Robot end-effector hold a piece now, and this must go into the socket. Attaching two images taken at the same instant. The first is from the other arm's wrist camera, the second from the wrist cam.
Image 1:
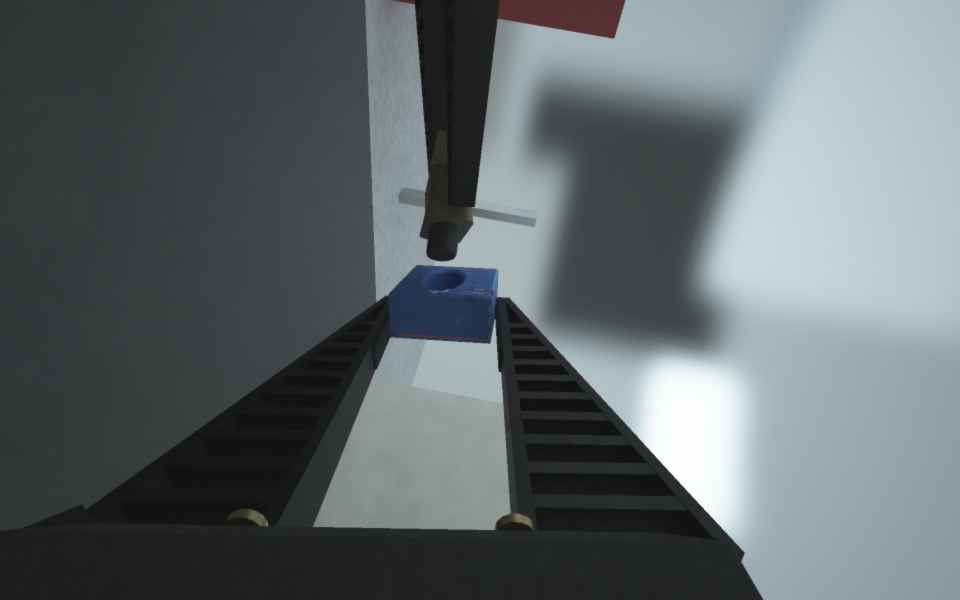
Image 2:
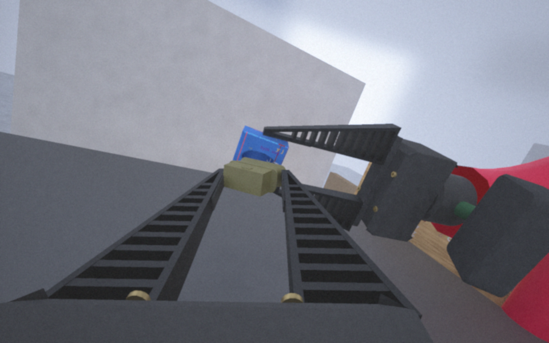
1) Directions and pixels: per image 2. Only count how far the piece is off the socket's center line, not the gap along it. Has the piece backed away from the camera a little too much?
Yes
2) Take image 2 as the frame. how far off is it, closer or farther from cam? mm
farther, 1.6 mm
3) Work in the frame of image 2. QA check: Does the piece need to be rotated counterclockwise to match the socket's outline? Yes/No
No
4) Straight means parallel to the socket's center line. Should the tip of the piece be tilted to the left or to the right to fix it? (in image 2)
The tip should be tilted to the left.
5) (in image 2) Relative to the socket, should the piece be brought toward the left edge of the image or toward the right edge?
It should be brought toward the left edge.
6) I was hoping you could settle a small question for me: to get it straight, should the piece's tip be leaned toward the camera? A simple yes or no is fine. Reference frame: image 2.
Yes
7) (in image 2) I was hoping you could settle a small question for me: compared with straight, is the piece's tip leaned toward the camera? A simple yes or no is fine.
No
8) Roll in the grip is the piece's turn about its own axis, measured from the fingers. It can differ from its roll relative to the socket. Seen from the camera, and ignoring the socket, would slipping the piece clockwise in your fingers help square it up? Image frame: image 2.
No
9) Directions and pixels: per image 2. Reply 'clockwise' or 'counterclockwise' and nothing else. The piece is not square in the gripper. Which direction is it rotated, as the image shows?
clockwise
